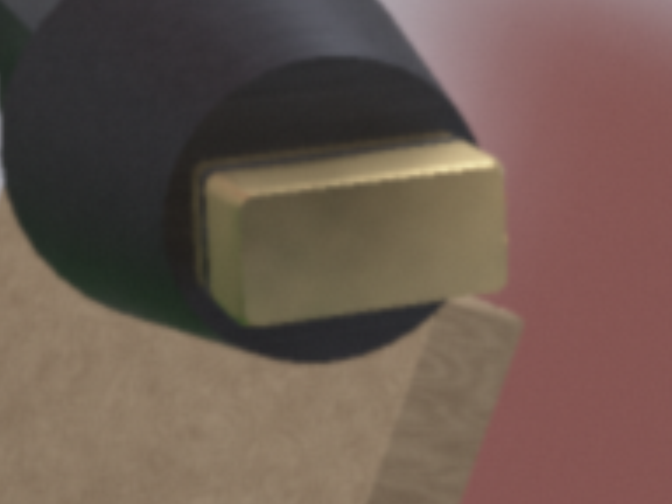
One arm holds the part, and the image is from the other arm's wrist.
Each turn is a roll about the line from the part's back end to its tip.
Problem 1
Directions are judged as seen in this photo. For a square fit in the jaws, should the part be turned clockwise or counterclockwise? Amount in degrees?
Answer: 3 degrees counterclockwise

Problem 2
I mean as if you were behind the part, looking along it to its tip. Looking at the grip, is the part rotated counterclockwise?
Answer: yes

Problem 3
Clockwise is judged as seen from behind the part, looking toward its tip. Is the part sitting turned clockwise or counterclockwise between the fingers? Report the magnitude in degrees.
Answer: 3 degrees counterclockwise
